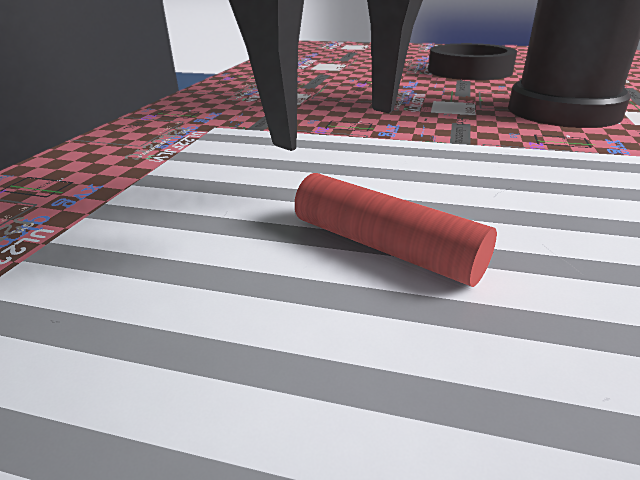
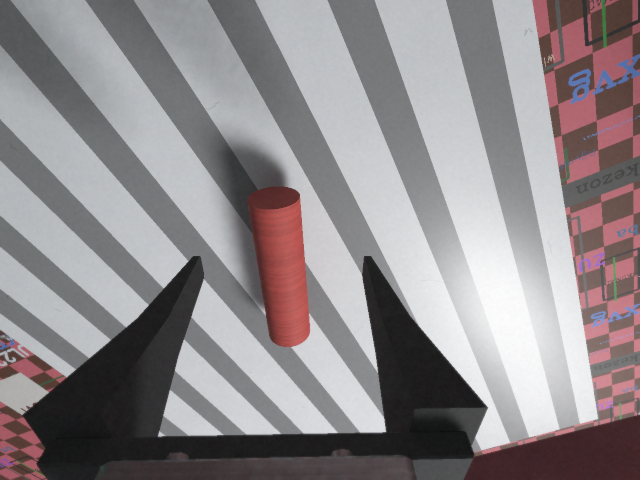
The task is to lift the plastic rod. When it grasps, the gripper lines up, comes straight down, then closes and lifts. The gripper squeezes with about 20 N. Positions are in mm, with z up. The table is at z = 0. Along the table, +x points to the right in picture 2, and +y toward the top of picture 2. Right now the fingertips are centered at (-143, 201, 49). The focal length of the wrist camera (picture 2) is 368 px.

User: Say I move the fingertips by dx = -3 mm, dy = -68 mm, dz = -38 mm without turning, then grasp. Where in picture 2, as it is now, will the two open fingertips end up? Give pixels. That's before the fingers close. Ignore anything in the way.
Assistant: (232, 321) and (342, 320)

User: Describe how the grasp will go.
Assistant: It's held firmly, and lifts cleanly.

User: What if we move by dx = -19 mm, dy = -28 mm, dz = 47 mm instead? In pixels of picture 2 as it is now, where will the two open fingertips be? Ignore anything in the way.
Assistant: (126, 417) and (321, 414)

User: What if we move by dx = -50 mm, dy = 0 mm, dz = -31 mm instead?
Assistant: (112, 228) and (250, 228)
